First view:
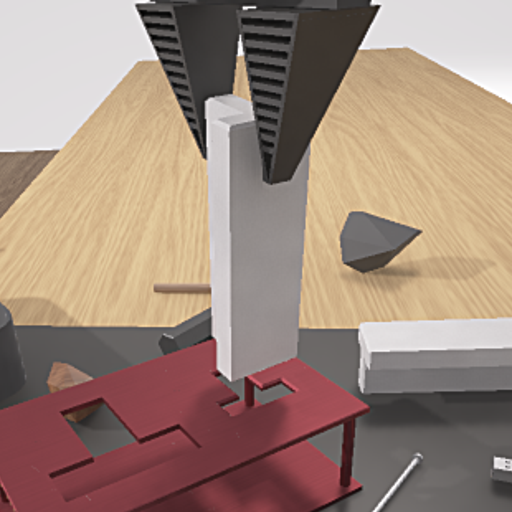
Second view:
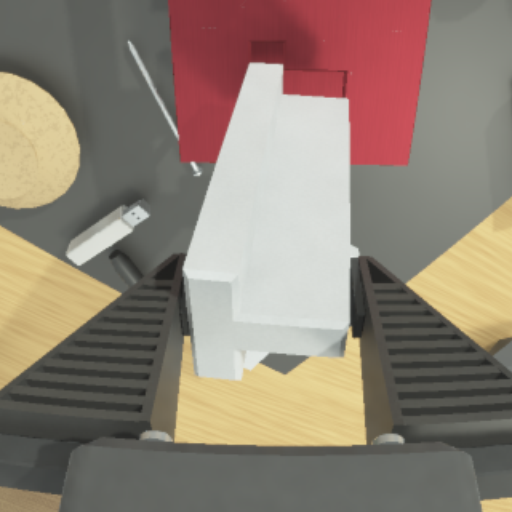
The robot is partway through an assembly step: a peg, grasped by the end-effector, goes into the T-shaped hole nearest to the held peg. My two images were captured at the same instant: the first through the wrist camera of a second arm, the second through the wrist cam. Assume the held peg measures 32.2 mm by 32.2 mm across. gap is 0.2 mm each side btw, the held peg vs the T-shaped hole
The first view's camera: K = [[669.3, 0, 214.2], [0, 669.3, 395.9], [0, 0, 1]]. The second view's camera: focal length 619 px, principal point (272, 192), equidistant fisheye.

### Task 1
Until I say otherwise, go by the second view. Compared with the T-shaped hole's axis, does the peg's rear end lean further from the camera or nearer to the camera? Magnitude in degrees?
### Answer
nearer, 2°
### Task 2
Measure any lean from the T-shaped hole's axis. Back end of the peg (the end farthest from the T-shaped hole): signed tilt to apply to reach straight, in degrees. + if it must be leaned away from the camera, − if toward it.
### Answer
2°
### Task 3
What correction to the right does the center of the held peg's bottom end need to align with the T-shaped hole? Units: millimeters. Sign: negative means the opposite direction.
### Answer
0.1
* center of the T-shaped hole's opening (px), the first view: (244, 384)
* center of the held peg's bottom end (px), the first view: (243, 352)
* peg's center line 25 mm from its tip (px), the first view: (243, 301)
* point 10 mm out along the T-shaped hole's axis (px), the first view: (243, 365)
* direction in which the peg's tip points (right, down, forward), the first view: [0.02, 0.78, 0.63]
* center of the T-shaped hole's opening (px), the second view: (297, 86)
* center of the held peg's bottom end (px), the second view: (298, 108)
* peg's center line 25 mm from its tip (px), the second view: (293, 147)
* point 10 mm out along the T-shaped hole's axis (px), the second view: (298, 99)
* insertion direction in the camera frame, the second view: [0.01, -0.60, 0.80]
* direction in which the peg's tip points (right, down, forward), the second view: [0.10, -0.57, 0.82]
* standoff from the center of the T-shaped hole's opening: 16.5 mm
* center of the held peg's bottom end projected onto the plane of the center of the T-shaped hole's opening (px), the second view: (297, 86)
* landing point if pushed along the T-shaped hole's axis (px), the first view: (244, 385)
